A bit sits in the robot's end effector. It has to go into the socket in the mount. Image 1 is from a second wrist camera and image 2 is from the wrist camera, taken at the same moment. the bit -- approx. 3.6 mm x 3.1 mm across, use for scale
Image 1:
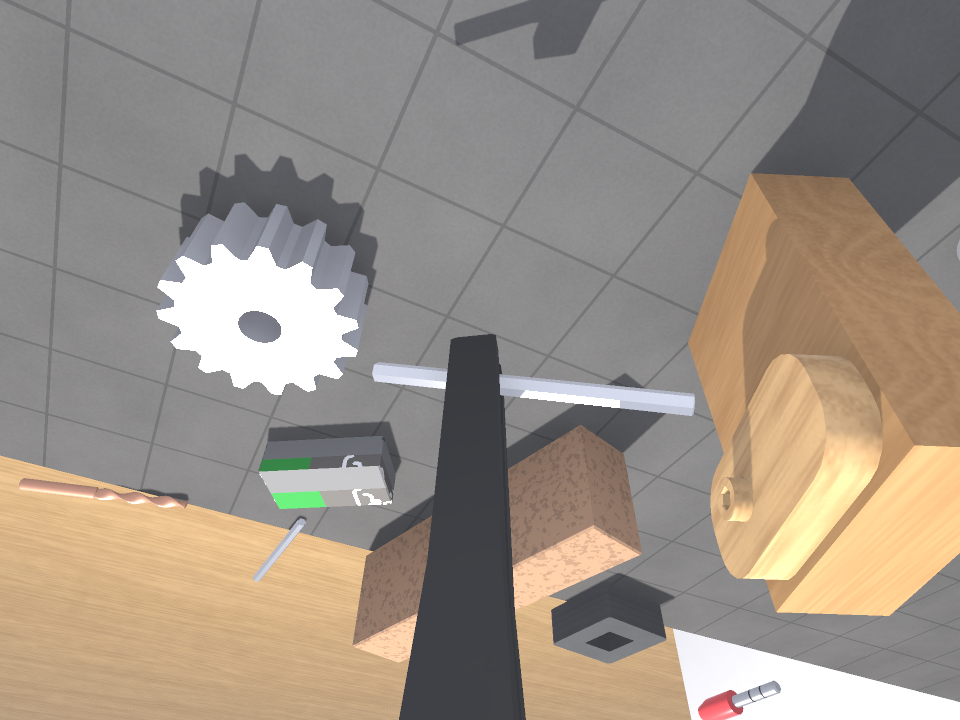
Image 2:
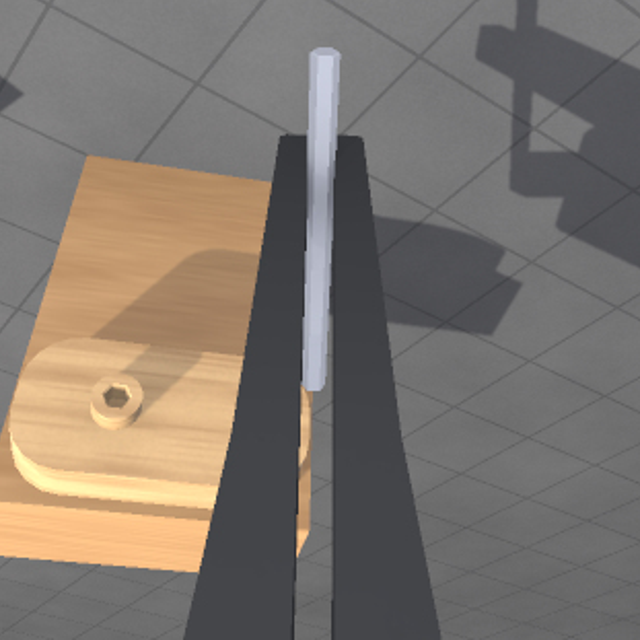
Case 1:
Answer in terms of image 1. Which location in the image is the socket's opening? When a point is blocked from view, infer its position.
[725, 498]
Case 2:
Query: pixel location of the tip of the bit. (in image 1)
[694, 404]
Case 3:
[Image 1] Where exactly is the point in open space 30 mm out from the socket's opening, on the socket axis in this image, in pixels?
[569, 492]
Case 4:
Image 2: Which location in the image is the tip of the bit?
[313, 384]
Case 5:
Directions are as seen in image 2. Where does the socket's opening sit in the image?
[117, 395]
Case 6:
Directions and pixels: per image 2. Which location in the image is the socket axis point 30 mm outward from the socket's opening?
[124, 283]
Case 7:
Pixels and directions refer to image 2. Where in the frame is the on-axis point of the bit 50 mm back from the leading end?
[324, 81]
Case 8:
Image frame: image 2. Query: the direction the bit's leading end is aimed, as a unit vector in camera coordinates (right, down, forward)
[-0.03, 0.87, 0.50]
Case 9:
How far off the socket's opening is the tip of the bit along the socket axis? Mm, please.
15.0 mm
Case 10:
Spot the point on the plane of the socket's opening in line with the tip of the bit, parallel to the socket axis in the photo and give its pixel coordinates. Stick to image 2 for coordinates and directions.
[295, 432]
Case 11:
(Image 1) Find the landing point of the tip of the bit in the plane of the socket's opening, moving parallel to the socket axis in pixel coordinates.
[789, 408]
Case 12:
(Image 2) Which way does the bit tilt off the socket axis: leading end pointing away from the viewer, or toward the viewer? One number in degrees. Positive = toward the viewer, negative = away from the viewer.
13
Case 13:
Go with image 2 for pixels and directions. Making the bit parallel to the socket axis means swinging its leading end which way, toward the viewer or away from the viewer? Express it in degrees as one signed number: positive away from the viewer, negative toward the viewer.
13
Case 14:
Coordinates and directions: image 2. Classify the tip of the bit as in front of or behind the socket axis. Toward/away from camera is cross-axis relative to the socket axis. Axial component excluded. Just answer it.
In front
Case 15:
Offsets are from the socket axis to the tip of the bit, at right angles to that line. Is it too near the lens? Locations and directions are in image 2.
Yes
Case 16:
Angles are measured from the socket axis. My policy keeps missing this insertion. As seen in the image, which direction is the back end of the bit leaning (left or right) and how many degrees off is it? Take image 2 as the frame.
Left, 11 degrees
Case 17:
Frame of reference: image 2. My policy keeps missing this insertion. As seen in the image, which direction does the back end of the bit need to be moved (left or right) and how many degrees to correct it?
Right, 11 degrees
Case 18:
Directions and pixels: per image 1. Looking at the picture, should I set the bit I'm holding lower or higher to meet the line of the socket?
lower
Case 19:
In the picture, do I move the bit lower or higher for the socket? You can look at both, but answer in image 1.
Move it lower in the picture.
